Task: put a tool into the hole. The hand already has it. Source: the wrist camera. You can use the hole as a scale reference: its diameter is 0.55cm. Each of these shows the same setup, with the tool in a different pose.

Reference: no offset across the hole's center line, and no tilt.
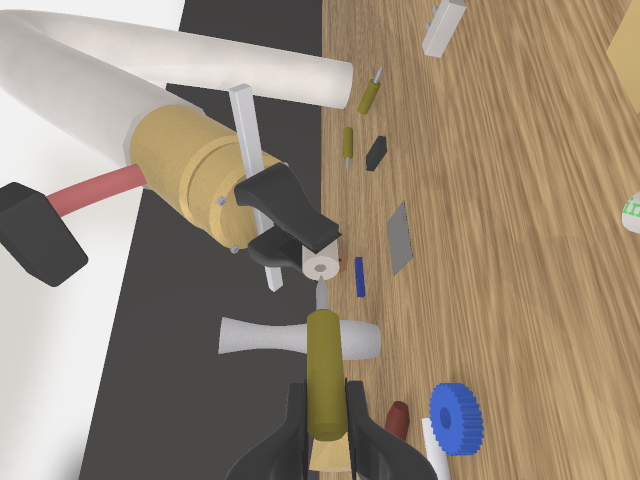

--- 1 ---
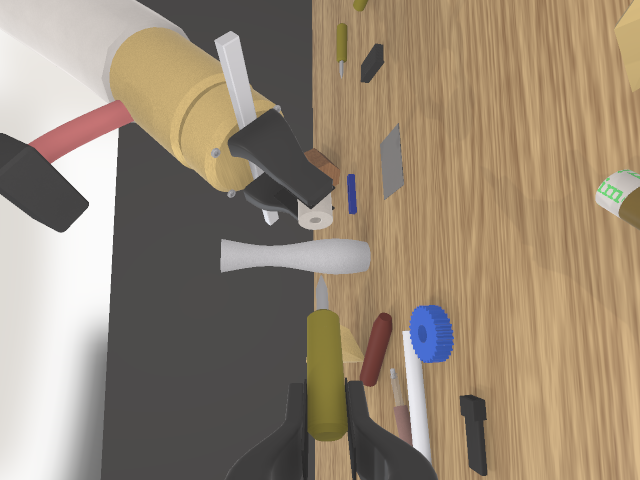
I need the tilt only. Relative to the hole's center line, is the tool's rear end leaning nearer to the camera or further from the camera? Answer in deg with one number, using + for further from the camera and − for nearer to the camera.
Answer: -17

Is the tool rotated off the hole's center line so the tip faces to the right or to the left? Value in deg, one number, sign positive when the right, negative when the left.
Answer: 1

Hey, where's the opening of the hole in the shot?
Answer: [315, 220]

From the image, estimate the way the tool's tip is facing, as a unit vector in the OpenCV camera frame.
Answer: [-0.03, -0.70, 0.71]

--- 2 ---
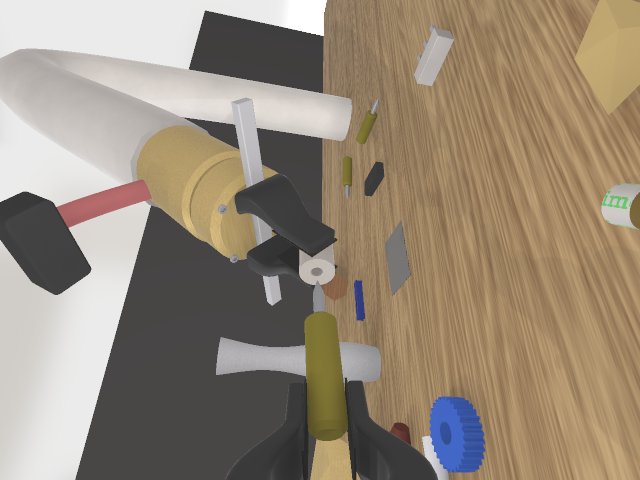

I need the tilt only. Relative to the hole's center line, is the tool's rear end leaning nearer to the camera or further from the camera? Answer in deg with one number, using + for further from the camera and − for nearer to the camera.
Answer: 2

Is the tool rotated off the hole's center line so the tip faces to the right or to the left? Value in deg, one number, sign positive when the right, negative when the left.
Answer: -2

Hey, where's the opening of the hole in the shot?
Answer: [317, 272]

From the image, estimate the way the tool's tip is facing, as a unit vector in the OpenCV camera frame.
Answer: [-0.06, -0.65, 0.76]

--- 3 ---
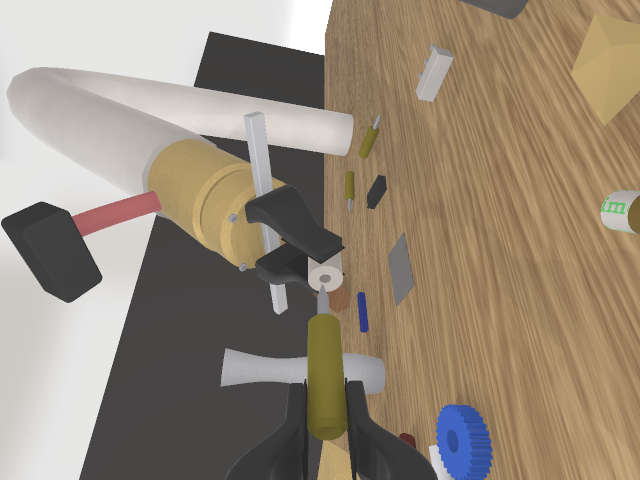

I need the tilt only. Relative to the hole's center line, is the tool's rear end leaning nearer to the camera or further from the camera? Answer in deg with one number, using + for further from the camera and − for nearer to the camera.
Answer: 1

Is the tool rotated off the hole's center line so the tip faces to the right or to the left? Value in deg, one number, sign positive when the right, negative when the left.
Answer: 0

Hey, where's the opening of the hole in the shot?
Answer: [325, 279]

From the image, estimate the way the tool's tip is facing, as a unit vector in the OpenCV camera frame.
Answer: [-0.02, -0.60, 0.80]

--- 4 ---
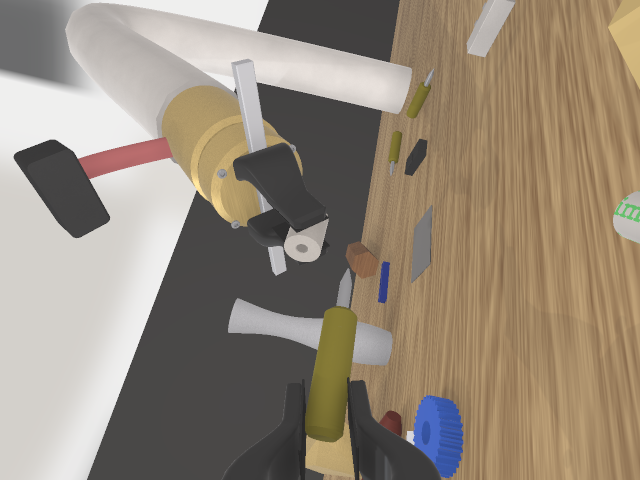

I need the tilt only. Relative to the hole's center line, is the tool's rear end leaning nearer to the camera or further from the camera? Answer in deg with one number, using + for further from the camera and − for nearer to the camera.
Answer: 8

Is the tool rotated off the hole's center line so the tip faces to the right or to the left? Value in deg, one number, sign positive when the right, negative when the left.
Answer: -1

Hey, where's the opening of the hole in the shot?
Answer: [302, 249]

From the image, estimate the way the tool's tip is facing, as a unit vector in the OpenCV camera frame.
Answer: [0.18, -0.77, 0.61]

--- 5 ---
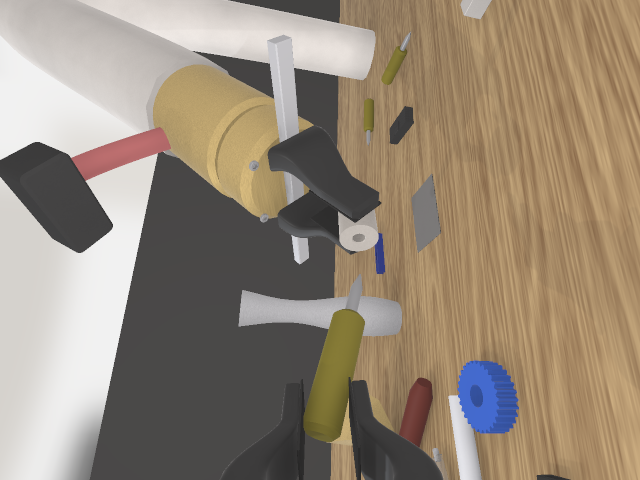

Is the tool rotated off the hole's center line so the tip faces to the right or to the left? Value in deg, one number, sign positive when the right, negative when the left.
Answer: 16

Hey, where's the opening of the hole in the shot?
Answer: [359, 238]

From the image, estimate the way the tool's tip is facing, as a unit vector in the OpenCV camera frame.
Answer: [0.27, -0.72, 0.64]

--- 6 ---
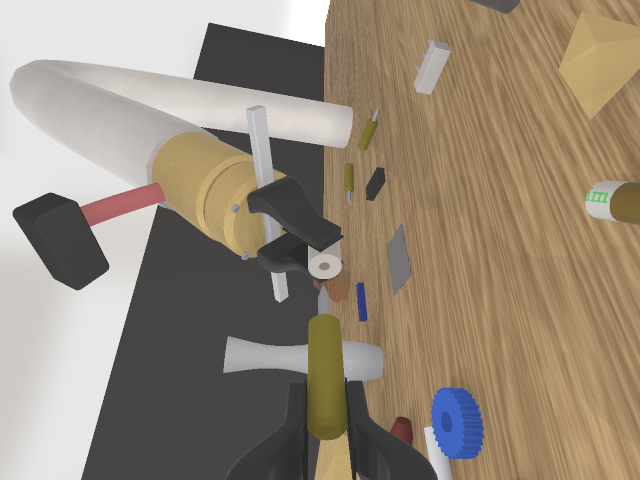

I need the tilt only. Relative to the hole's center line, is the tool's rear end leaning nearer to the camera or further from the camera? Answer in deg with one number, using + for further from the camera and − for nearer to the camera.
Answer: -1

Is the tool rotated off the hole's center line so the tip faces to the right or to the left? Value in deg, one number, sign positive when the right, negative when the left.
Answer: 1

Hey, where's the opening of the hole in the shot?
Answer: [324, 266]

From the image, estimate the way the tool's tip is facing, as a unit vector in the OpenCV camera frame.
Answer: [-0.01, -0.60, 0.80]
